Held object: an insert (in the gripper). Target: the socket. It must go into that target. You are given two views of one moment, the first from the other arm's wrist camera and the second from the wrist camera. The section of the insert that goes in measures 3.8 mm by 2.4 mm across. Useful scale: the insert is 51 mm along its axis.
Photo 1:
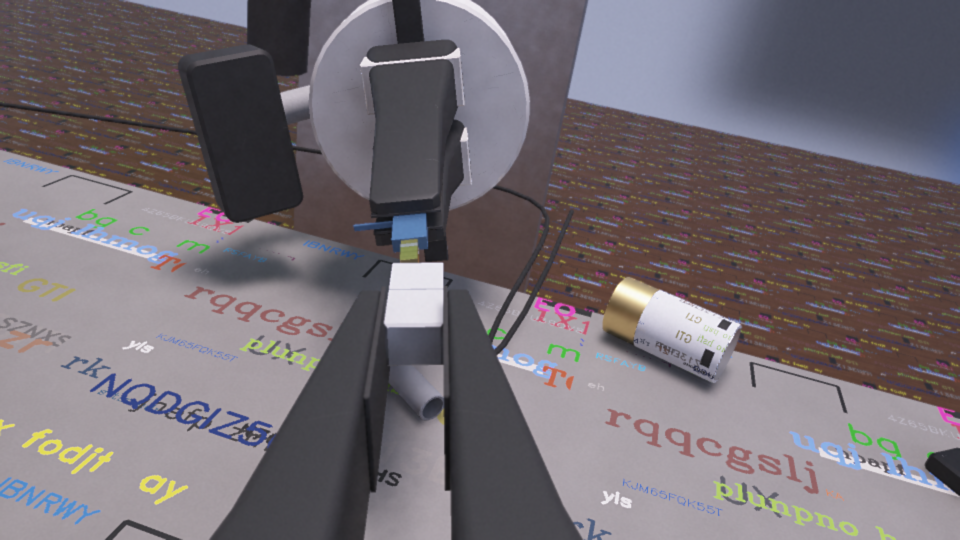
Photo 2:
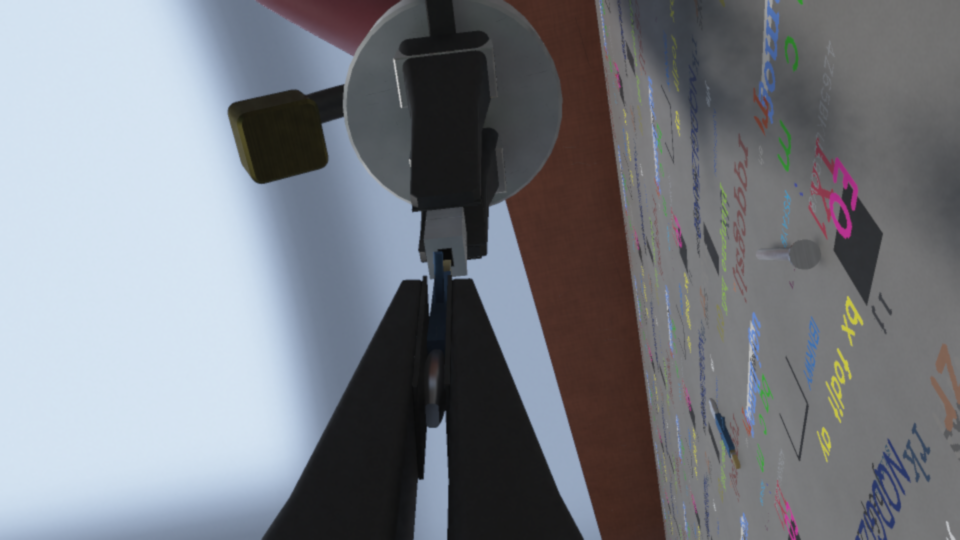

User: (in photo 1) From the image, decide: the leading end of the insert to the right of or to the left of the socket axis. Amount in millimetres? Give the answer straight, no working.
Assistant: left, 2.1 mm
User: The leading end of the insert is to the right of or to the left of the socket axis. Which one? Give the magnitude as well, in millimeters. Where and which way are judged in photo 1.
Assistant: left, 2.1 mm
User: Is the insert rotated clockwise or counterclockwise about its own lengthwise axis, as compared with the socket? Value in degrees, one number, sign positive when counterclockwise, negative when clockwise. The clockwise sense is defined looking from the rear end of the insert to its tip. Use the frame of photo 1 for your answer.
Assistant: -5
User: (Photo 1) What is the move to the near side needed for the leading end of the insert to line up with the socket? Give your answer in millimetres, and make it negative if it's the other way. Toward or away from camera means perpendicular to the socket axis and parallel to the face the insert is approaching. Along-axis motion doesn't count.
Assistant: 0.6
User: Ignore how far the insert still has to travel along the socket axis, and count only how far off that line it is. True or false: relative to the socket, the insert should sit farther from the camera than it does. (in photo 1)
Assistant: False
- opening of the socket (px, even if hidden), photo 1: [418, 282]
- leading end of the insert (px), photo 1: [409, 264]
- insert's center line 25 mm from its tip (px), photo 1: [410, 218]
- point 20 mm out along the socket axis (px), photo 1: [420, 242]
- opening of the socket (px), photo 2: [445, 257]
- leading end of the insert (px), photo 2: [445, 268]
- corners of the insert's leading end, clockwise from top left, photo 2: [439, 259], [450, 259], [451, 276], [440, 276]
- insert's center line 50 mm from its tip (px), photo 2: [432, 412]
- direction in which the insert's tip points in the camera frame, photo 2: [0.00, -0.43, 0.90]
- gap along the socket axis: 9.5 mm
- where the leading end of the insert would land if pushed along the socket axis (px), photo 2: [446, 248]
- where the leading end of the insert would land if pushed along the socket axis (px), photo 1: [407, 284]
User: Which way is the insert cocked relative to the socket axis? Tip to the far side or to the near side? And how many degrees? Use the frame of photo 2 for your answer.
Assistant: far side, 2 degrees
